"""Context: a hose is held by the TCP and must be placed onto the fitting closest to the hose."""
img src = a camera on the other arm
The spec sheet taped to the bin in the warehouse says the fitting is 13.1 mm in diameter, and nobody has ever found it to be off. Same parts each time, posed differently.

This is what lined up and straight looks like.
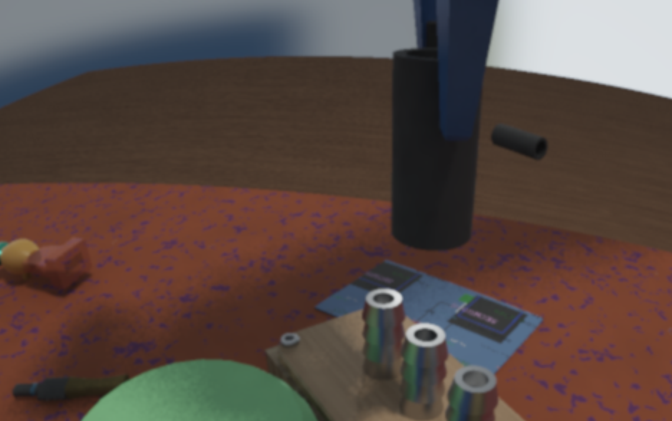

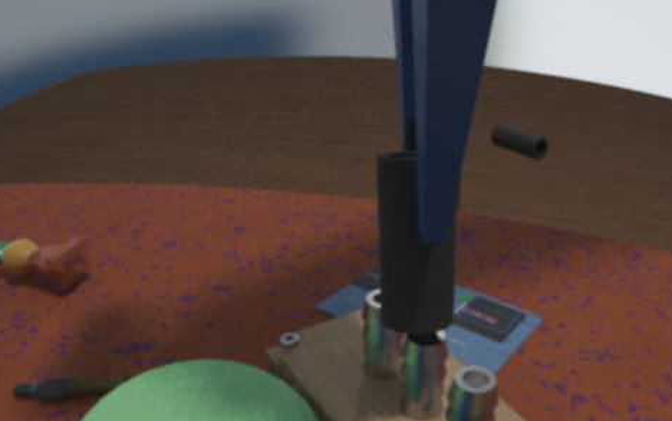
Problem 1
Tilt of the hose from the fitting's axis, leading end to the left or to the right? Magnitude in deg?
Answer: Right, 2°
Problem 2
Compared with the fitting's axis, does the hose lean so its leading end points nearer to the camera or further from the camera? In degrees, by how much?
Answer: Nearer, 12°
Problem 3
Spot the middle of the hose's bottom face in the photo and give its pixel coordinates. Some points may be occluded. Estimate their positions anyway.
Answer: [417, 320]
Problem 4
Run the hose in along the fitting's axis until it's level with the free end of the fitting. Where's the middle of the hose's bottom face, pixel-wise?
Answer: [416, 334]

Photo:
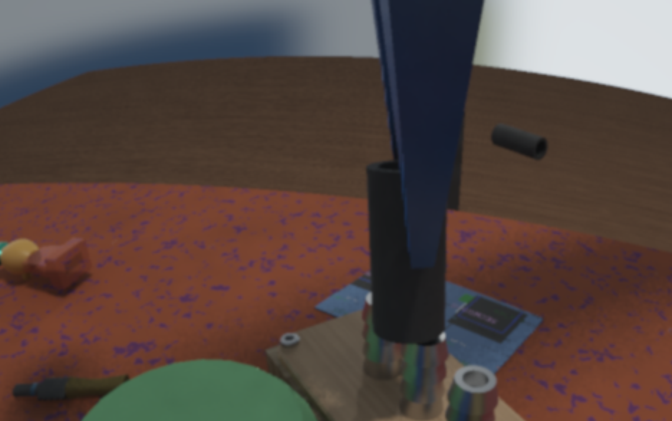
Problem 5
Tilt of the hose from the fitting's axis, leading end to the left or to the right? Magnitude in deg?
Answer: Right, 2°
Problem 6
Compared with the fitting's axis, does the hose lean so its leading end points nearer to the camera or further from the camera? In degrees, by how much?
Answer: Nearer, 10°
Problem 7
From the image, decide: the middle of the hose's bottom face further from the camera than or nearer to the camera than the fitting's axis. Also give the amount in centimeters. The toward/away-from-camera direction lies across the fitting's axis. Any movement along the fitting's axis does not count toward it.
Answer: Nearer, 0.07 cm
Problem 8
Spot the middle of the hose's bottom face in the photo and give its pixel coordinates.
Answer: [408, 328]
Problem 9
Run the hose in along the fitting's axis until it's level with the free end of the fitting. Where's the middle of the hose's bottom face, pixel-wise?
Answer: [408, 335]

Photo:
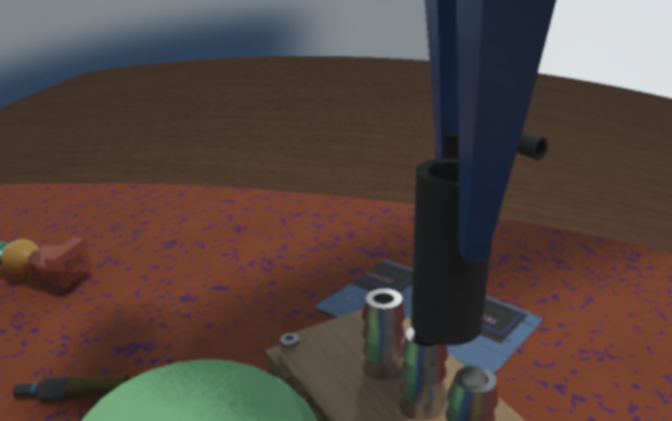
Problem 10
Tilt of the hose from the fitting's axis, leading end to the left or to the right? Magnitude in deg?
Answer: 0°
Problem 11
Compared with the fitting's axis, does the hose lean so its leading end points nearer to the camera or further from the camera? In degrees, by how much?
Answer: 0°
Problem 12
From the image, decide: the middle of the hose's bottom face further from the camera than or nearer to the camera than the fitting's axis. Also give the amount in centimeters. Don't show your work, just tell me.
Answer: Further, 0.16 cm
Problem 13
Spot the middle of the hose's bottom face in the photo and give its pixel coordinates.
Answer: [446, 325]
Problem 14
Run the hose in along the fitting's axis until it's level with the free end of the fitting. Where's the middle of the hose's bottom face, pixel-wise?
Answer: [445, 332]

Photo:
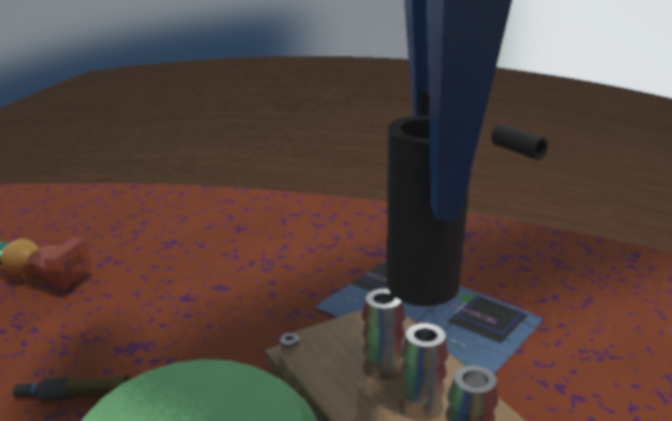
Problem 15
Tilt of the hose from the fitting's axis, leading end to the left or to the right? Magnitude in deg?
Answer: Left, 1°
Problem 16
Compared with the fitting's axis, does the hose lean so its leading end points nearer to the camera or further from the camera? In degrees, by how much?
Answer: Further, 4°
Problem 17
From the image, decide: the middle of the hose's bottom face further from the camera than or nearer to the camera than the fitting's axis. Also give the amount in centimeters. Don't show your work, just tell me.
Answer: Further, 0.43 cm
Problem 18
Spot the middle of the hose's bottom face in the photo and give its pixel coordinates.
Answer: [422, 285]
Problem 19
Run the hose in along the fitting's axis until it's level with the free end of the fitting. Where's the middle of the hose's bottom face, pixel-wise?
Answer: [420, 325]
